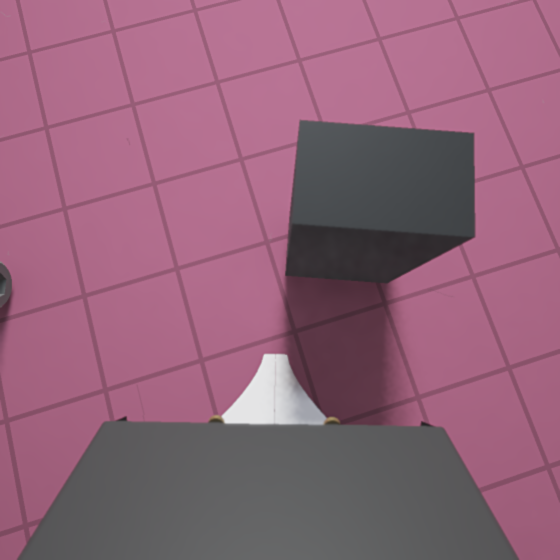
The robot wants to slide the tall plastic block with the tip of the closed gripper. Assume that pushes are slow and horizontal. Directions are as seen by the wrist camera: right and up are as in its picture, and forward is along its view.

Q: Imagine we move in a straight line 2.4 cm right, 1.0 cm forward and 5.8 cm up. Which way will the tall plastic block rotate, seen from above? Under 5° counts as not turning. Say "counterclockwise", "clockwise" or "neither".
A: clockwise

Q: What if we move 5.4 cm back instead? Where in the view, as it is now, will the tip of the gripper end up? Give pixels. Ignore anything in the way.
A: (273, 392)

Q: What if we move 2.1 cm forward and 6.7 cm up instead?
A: (276, 219)

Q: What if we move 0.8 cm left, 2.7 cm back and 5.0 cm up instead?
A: (253, 244)

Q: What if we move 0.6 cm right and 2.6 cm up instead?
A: (288, 300)
